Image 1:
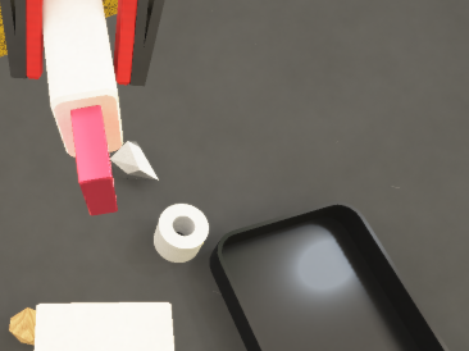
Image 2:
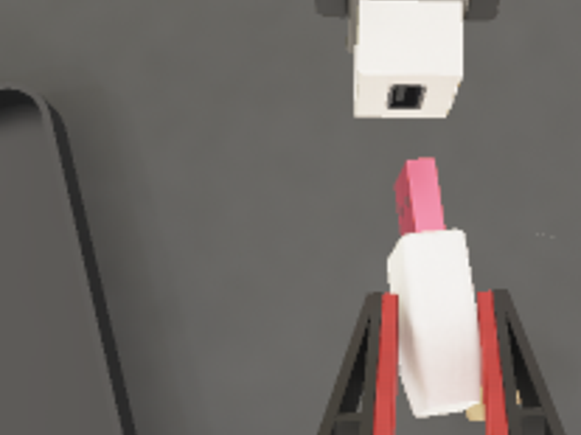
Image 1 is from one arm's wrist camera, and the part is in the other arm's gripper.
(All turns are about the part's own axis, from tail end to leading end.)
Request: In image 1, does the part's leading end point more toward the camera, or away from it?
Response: Toward
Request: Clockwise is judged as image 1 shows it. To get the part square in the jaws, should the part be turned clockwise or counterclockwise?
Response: Clockwise
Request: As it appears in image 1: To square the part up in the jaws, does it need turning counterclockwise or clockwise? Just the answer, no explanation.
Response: Clockwise
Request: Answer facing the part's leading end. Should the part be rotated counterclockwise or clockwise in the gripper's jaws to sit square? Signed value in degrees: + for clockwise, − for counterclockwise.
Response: 11
